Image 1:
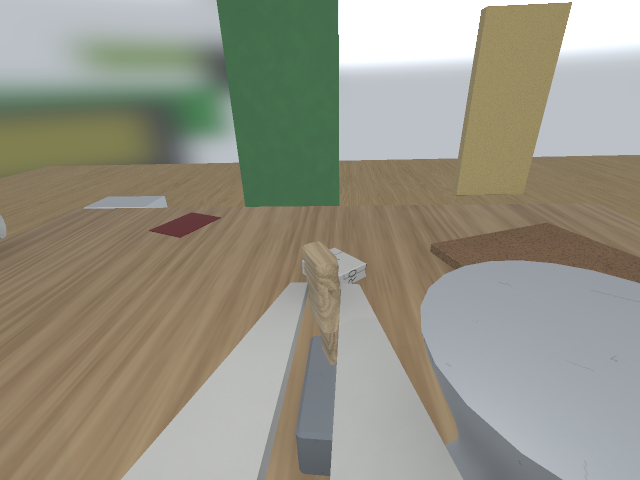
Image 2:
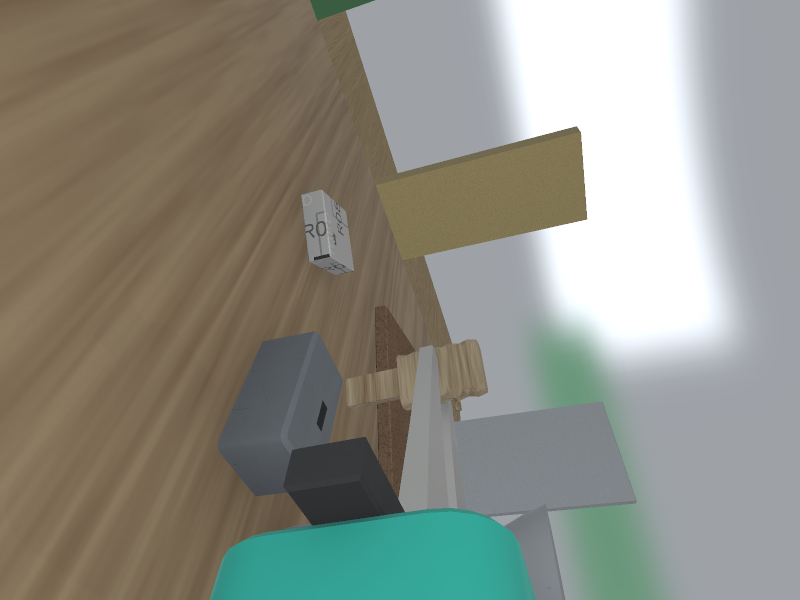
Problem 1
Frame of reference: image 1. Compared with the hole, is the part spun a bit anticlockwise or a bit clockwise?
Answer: anticlockwise

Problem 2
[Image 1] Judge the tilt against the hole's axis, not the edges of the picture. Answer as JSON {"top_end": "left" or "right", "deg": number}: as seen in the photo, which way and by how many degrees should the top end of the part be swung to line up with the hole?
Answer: {"top_end": "right", "deg": 4}

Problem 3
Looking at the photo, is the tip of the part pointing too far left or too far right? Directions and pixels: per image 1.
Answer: It's pointing too far right.

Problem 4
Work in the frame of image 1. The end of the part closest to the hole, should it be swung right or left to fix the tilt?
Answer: It should be swung left.

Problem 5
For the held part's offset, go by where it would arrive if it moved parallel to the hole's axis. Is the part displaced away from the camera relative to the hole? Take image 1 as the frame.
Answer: Yes

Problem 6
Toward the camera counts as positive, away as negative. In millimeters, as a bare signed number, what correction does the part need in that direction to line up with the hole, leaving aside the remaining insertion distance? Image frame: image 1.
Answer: 2

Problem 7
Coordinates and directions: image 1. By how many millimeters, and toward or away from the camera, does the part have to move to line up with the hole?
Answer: 2 mm toward the camera.

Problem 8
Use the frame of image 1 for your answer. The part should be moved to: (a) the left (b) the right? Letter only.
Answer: b

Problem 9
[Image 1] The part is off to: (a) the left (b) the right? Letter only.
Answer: a

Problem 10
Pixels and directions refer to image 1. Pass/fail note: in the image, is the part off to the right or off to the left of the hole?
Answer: Off to the left

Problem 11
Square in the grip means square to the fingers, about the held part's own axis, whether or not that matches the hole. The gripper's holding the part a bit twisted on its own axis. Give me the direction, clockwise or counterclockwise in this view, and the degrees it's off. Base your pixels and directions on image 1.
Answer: Counterclockwise, 25°
